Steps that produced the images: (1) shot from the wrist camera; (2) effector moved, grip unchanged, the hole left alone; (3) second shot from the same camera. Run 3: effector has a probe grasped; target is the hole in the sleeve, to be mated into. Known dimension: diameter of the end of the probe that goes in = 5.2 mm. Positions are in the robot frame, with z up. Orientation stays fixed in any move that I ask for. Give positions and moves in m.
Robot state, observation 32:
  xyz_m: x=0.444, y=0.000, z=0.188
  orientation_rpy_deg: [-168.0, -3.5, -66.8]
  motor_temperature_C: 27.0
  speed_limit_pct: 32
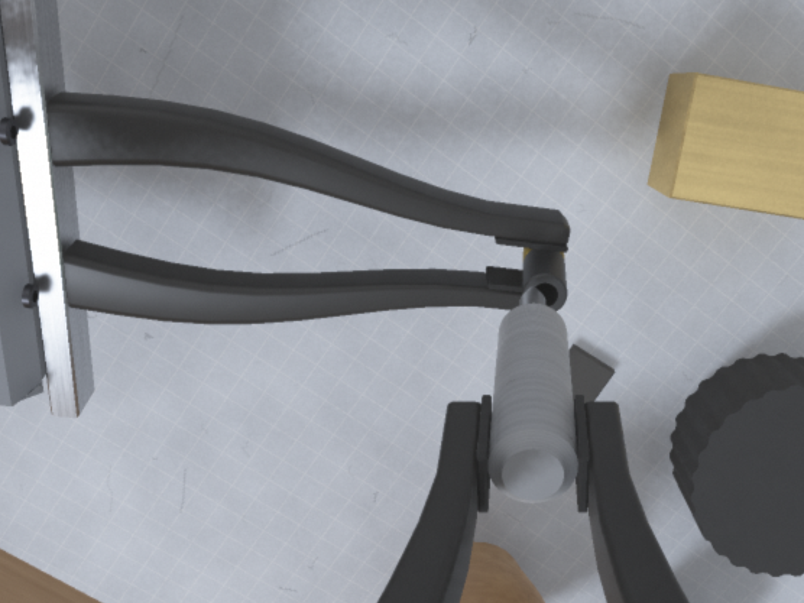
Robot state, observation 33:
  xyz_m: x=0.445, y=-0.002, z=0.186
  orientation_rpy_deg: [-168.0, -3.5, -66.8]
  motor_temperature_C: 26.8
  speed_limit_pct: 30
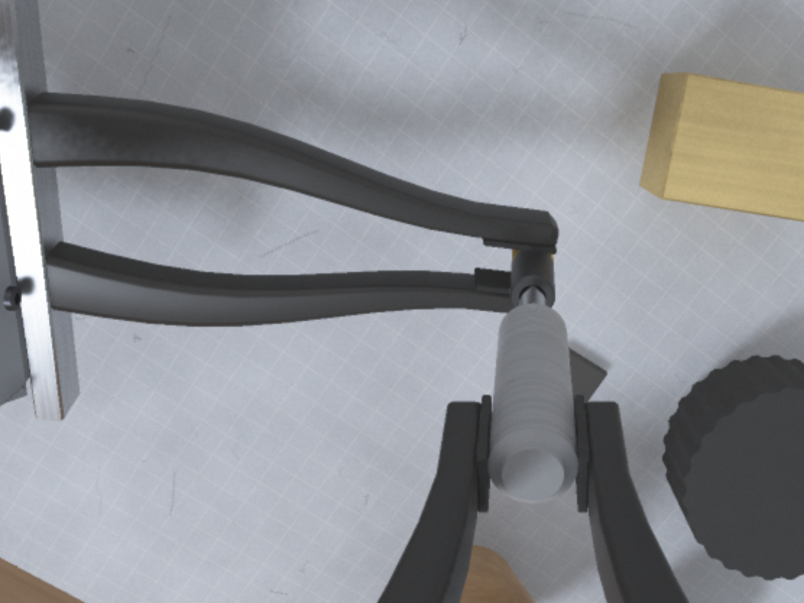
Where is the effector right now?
x=0.445, y=-0.002, z=0.186

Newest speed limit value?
30%
